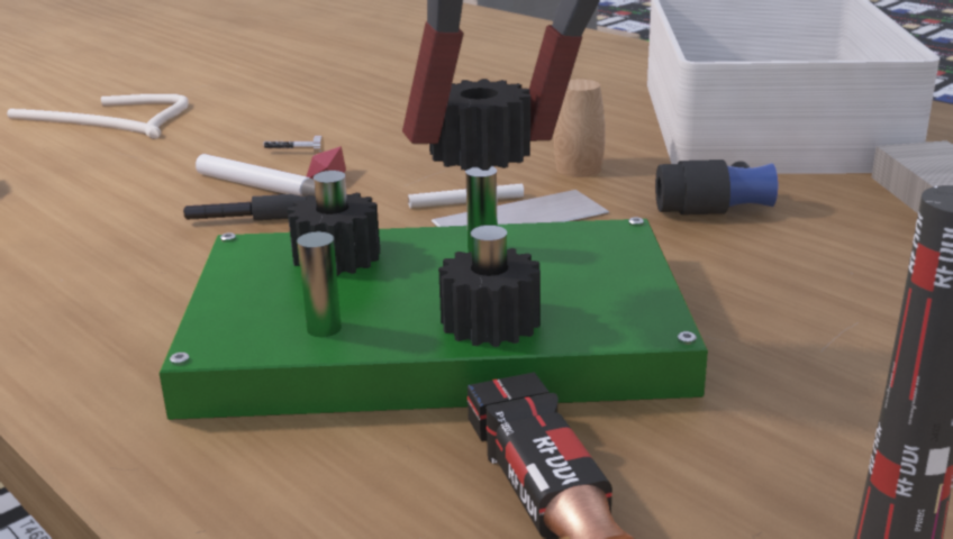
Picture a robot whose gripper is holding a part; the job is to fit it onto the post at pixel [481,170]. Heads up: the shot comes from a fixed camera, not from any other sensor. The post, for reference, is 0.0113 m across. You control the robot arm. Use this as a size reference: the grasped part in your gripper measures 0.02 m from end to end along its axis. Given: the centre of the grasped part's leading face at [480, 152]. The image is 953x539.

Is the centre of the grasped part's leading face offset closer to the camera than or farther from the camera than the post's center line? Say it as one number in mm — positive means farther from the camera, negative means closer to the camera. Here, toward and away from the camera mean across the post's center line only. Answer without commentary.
-34
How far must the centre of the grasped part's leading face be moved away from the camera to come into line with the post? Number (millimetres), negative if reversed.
+34
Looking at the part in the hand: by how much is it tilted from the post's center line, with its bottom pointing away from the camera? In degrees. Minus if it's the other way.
0
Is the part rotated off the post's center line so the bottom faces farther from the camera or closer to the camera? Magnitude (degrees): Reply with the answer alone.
0°
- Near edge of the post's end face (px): [481, 176]
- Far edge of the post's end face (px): [481, 165]
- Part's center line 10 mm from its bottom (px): [479, 123]
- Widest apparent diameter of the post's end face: 31 px
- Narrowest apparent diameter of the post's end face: 11 px
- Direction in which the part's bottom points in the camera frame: [0.03, 0.90, 0.44]
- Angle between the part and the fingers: 16°
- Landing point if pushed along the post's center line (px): [481, 208]
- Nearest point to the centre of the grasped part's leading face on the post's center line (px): [479, 119]
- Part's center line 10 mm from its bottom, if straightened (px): [479, 123]
